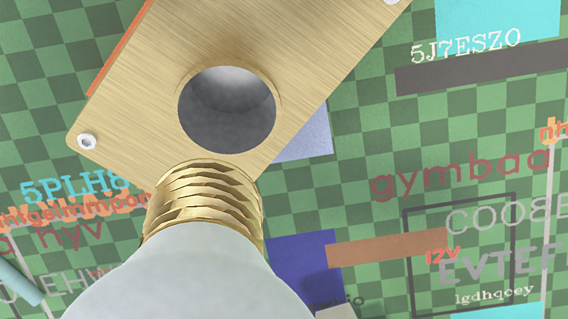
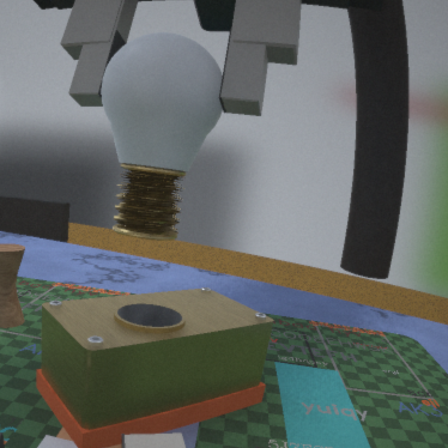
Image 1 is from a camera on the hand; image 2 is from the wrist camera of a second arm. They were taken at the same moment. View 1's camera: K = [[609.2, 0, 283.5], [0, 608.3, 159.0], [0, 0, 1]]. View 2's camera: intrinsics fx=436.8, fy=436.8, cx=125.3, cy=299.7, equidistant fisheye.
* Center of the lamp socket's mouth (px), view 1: (227, 111)
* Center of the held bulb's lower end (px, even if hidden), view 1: (206, 203)
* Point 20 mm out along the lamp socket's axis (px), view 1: (222, 148)
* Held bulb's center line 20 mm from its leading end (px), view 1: (201, 257)
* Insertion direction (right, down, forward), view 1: [-0.03, -0.51, 0.86]
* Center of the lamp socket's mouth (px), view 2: (150, 314)
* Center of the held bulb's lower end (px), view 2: (144, 234)
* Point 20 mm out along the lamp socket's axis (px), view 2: (154, 267)
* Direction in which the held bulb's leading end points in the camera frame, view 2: [-0.12, 0.95, 0.30]
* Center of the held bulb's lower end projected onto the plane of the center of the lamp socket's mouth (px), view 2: (136, 317)
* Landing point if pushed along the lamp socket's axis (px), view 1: (216, 133)
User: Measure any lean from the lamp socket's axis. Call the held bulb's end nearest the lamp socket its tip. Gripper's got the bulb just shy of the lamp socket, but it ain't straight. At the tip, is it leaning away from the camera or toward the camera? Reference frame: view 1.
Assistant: Away
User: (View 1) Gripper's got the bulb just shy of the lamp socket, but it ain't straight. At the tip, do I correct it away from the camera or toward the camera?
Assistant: Toward
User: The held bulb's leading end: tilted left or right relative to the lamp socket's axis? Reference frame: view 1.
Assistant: Left
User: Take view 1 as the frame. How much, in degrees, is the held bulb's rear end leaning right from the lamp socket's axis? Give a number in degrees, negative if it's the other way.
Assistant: 2
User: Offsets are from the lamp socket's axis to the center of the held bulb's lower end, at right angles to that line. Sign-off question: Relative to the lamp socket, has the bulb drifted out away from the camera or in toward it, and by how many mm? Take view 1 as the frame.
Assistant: Out away from the camera, 7.1 mm
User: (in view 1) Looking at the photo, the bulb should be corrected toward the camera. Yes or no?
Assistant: Yes
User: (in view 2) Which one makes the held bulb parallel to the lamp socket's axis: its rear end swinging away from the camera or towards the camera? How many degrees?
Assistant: 1° towards
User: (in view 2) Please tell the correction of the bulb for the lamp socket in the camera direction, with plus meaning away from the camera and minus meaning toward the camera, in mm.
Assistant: +5.2 mm
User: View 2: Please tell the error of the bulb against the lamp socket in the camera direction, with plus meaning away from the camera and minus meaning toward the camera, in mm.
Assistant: -5.2 mm
